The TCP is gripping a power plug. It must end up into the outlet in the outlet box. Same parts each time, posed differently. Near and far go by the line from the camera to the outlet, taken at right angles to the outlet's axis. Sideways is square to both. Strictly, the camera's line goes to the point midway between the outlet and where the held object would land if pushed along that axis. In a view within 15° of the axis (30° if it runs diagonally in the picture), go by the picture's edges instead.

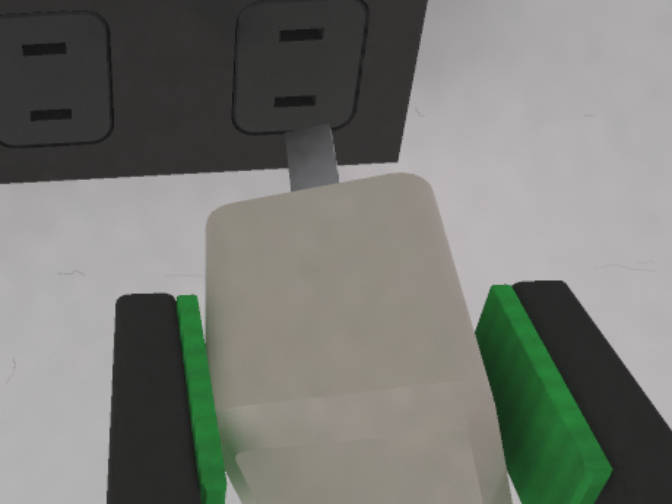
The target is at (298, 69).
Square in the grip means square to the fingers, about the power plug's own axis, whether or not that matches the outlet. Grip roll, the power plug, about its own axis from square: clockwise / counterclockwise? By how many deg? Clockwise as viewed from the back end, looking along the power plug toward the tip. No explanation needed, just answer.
Counterclockwise, 20°
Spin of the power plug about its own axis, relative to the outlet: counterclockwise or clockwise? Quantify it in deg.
Counterclockwise, 18°
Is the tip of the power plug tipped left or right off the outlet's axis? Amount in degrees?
Right, 8°
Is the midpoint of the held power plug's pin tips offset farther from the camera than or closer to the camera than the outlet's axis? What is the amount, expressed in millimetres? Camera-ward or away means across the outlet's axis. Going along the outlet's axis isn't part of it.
Farther, 4.0 mm

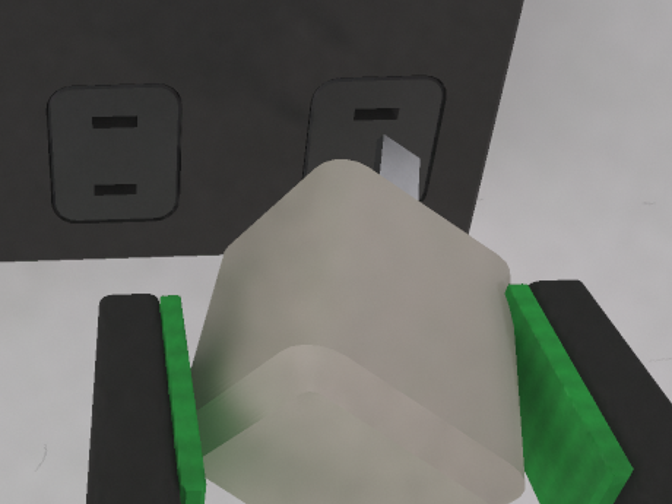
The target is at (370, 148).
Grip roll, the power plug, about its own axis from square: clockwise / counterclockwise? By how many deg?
Clockwise, 30°
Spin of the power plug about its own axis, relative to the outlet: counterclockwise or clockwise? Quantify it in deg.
Clockwise, 31°
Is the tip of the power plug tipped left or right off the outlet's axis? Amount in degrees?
Right, 20°
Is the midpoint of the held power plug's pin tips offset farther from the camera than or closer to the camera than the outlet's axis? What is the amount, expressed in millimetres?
Closer, 4.2 mm

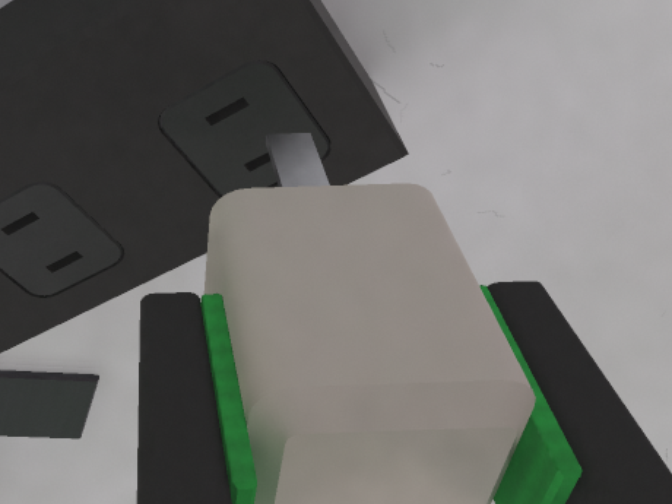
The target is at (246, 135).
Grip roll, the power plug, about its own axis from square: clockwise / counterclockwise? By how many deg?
0°
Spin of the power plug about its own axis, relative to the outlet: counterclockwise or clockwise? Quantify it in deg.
Clockwise, 34°
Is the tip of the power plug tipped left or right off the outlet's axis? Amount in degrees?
Right, 1°
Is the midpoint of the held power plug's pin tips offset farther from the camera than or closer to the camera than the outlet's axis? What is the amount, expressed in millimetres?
Closer, 1.2 mm

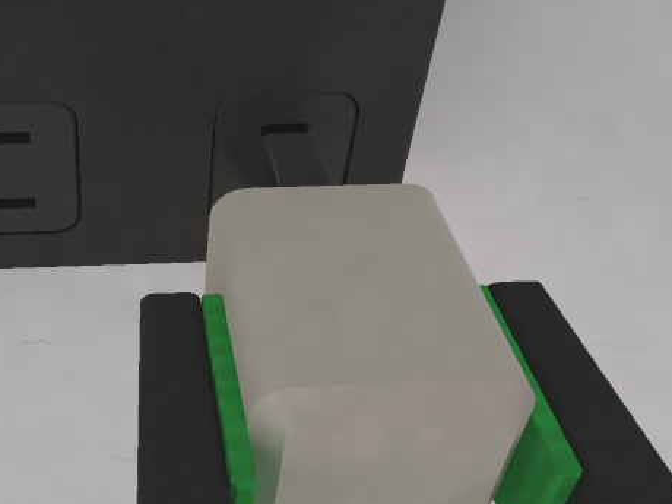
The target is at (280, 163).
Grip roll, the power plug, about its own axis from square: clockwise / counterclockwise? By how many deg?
0°
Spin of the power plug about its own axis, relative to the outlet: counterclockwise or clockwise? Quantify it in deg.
0°
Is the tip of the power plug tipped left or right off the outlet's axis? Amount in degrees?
0°
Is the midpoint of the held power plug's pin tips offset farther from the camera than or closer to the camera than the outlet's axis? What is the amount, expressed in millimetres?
0.0 mm

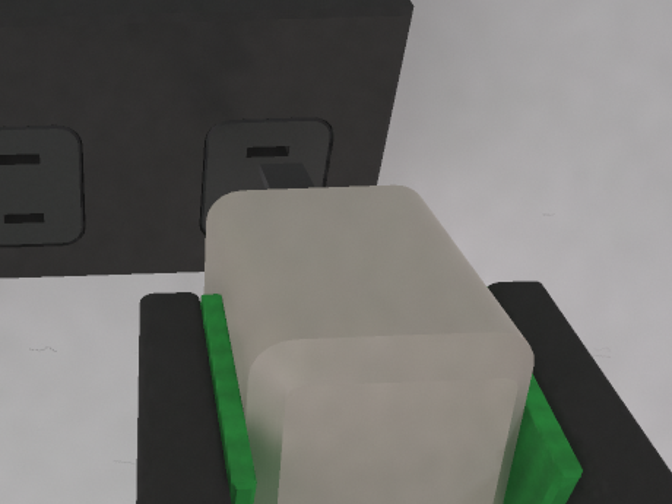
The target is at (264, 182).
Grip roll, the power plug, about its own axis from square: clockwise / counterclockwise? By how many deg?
0°
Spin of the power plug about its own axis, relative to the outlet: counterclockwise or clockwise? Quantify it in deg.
0°
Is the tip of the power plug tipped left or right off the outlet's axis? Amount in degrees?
Left, 3°
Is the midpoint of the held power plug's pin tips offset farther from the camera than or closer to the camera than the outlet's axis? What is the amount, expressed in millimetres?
Closer, 5.6 mm

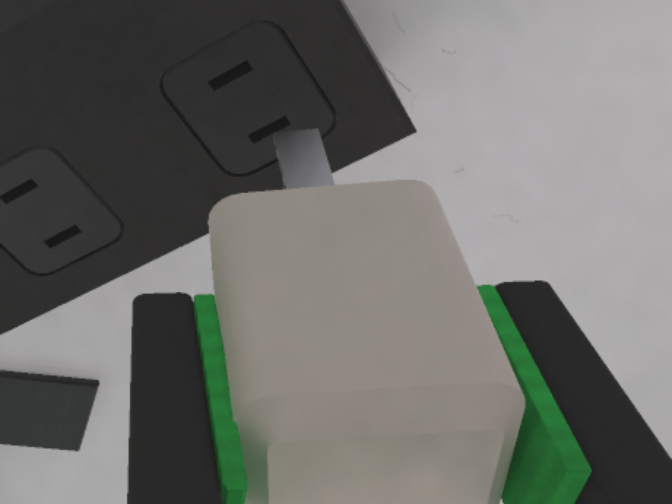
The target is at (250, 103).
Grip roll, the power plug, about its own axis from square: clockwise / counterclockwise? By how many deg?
Counterclockwise, 7°
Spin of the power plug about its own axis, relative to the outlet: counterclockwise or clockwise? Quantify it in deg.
Clockwise, 27°
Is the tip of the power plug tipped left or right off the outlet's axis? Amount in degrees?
Right, 3°
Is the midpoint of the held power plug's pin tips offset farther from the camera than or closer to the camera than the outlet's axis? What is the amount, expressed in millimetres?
Farther, 4.7 mm

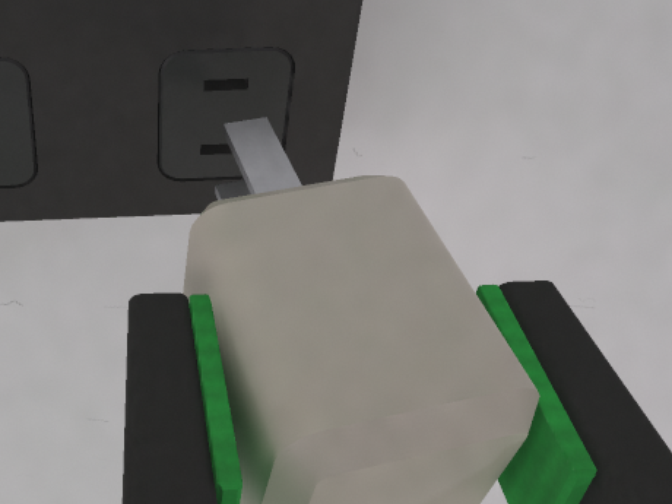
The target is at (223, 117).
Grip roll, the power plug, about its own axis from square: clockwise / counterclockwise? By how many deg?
Clockwise, 1°
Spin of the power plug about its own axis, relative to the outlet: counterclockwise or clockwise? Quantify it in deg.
Clockwise, 1°
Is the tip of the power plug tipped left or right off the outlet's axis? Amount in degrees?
Left, 8°
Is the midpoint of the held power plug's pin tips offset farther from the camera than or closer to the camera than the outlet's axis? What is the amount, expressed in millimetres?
Closer, 2.7 mm

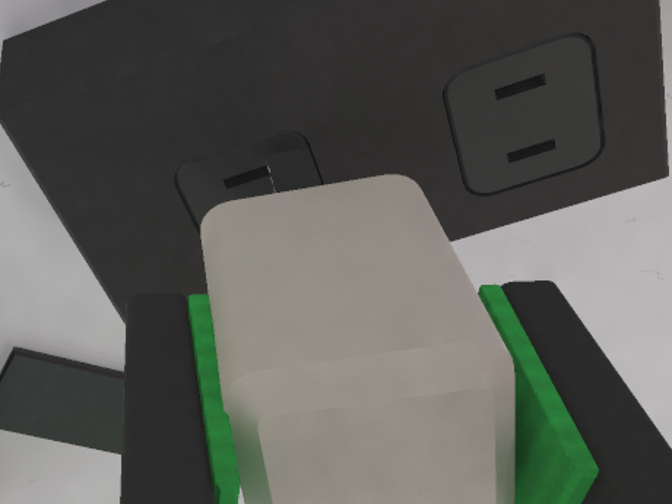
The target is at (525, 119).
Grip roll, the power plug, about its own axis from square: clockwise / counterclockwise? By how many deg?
Counterclockwise, 12°
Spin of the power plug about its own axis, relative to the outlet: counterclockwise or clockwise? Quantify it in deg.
Clockwise, 10°
